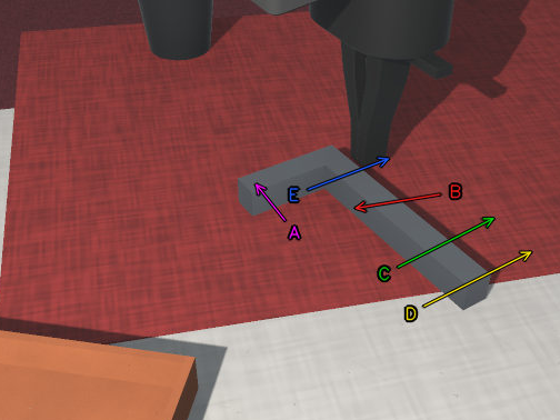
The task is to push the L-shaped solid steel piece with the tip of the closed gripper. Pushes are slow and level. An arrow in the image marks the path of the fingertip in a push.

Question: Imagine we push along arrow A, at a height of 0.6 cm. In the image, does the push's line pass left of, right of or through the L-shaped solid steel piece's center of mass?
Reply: Left of it

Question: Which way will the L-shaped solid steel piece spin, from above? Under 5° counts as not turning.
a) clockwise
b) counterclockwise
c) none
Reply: a
